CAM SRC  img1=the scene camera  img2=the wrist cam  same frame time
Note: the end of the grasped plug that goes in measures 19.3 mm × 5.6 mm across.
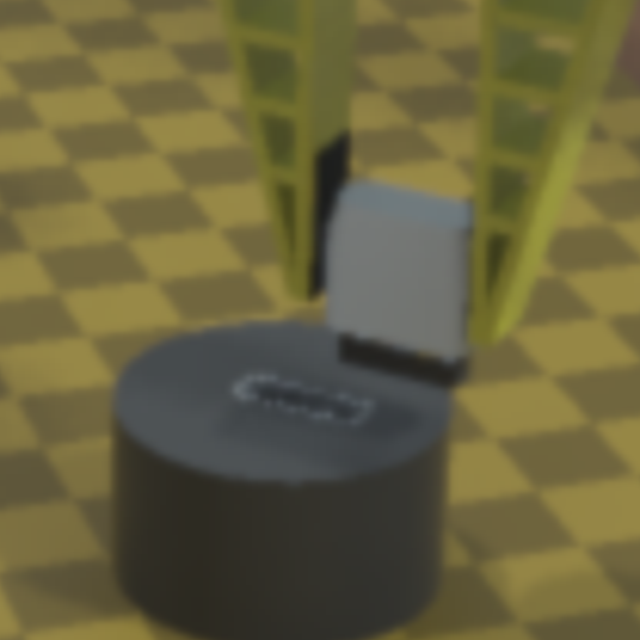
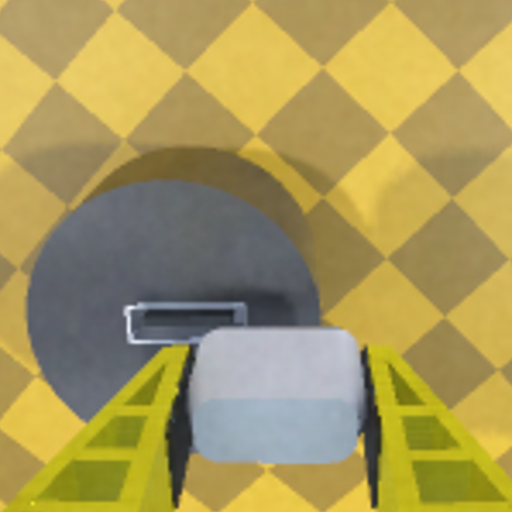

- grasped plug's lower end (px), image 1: (403, 369)
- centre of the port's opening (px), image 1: (302, 399)
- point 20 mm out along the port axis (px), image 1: (306, 280)
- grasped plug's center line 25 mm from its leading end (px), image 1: (410, 217)
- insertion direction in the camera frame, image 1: [-0.02, 0.92, 0.39]
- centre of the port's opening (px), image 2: (186, 323)
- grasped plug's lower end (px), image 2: (279, 342)
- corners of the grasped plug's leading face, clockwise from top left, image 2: (218, 326), (340, 325), (340, 357), (220, 357)
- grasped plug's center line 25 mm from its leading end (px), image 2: (275, 423)
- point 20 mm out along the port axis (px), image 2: (169, 377)
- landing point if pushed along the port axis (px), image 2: (281, 319)
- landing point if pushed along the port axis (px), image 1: (400, 422)
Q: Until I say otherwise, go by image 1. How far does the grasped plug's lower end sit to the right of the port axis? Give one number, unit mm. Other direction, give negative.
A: 15
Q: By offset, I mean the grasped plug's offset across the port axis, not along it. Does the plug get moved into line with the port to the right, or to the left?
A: left
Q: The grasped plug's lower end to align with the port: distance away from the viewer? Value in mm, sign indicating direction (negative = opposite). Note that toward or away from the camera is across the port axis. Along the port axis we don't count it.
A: 6
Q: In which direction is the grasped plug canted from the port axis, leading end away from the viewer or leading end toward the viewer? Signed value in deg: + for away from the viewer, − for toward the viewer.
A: 0
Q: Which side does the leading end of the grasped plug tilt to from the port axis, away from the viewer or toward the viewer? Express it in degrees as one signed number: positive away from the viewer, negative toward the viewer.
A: 0
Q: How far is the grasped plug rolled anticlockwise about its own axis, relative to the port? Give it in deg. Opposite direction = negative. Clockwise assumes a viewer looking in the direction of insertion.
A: 0
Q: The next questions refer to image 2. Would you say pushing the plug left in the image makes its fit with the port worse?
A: No
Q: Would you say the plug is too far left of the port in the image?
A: No
